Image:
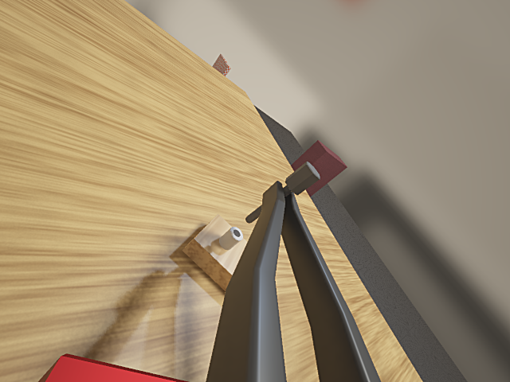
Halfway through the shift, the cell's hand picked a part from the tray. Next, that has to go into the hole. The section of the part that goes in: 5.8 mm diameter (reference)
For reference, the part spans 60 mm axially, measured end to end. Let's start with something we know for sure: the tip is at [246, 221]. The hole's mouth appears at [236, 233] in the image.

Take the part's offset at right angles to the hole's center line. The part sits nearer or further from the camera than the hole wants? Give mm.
Further, 3.2 mm.
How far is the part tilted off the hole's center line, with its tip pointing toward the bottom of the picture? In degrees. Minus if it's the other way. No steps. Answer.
-3
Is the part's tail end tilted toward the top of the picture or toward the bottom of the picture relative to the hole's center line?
Down
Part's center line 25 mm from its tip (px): [272, 201]
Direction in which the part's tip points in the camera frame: [-0.70, 0.58, 0.42]
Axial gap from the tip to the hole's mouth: 11.0 mm
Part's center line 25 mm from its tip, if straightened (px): [270, 200]
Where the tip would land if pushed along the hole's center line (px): [237, 229]
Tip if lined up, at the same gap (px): [246, 224]
